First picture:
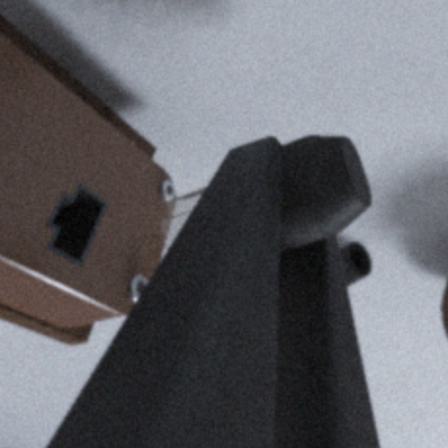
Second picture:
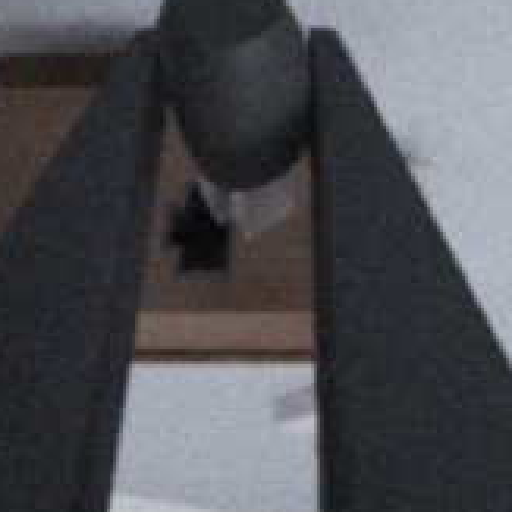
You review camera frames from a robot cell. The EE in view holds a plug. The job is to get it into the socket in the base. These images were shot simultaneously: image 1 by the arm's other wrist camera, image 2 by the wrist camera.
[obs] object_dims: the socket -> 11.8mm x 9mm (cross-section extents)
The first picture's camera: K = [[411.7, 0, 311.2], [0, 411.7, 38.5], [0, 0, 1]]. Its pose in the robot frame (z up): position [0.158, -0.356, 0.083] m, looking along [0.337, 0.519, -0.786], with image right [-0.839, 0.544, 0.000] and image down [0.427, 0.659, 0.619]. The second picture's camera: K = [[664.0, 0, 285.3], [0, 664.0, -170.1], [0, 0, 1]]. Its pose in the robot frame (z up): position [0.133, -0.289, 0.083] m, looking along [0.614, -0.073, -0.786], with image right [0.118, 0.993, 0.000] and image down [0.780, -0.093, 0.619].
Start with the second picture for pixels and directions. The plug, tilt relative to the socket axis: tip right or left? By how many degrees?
1° right

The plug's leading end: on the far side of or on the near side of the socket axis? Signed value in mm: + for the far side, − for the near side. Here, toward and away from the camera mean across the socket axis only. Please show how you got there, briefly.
The second picture: tip at [248, 185], socket at [207, 226]
The first picture: tip at [182, 231], socket at [80, 223]
Let g be the gap along the axis, d the offset away from the second picture's camera, and s the offset to the right in the second picture
s ≈ 6.4 mm
In the second picture it looks 3.1 mm out along the axis: 0.37 g + 0.93 d - 0.07 s = 3.1
In the first picture it looks 16.3 mm out along the axis: 0.65 g + 0.35 d + 0.67 s = 16.3
Solving: g = 20.9 mm, d = -4.5 mm
Final answer: -4.5

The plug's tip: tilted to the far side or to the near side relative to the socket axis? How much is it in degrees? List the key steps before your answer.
If it were straight, the plug would be seen about 24° from end-on
It's seen about 27° from end-on
Its back end leans 27 - 24 = 3° to the far side, so its tip points to the near side
Final answer: 3° to the near side

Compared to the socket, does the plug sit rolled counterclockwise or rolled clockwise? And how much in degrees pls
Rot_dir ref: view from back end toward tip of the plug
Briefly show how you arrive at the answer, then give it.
Across its tip, its midline runs from [218, 204] to [277, 167]
Matched to the socket, that would run from [214, 186] to [282, 185]
So it's rolled about 32° counterclockwise
Final answer: 32° counterclockwise

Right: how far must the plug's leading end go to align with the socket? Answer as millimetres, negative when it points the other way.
-6.4

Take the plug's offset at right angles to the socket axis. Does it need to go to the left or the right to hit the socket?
left
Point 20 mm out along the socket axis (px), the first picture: [159, 199]
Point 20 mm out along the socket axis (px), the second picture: [196, 164]
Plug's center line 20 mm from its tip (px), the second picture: [237, 95]
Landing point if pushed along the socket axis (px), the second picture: [253, 249]
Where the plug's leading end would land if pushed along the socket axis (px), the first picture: [99, 253]
